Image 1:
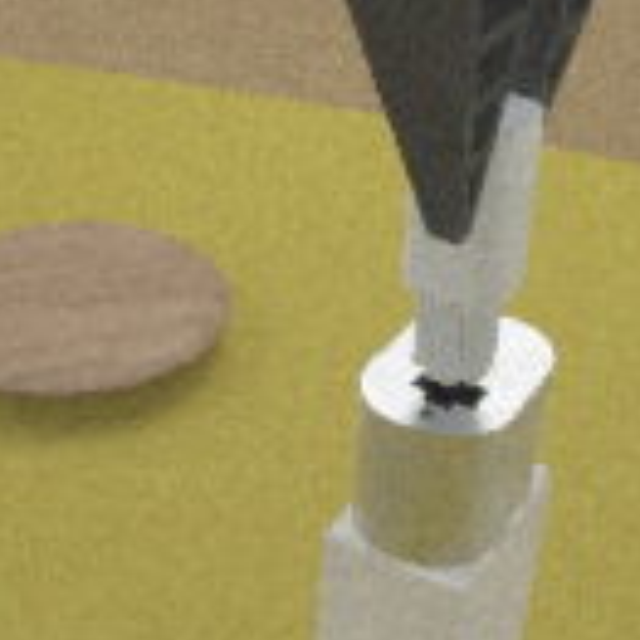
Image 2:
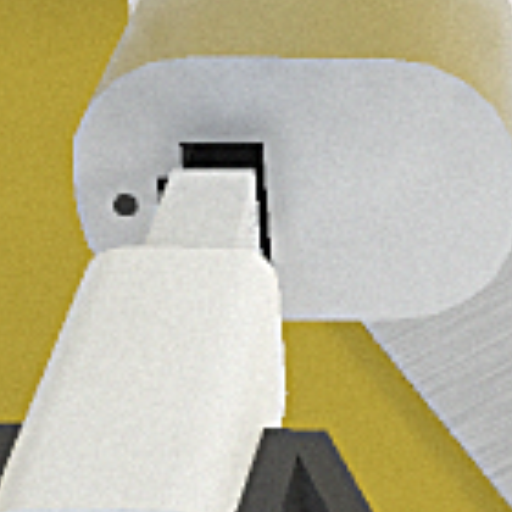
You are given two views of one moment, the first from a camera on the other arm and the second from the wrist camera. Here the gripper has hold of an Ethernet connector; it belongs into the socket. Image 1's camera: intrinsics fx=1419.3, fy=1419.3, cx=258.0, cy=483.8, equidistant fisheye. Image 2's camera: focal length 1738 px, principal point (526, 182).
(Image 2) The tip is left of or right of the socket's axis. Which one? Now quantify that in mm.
0 mm
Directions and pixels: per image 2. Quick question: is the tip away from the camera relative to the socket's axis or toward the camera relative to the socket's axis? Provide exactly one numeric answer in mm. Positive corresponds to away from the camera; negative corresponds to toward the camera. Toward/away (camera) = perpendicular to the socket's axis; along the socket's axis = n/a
0
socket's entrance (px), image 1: (449, 387)
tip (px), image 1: (452, 366)
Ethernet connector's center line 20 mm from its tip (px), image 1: (465, 254)
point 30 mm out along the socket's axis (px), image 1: (468, 220)
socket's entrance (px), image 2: (226, 204)
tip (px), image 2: (219, 230)
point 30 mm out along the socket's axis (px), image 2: (162, 422)
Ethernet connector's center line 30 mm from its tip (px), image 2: (151, 461)
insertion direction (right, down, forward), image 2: [0.00, -0.49, 0.87]
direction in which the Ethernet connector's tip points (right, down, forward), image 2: [0.00, -0.49, 0.87]
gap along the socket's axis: 4 mm
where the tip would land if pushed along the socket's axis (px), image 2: (226, 205)
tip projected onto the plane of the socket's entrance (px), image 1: (450, 387)
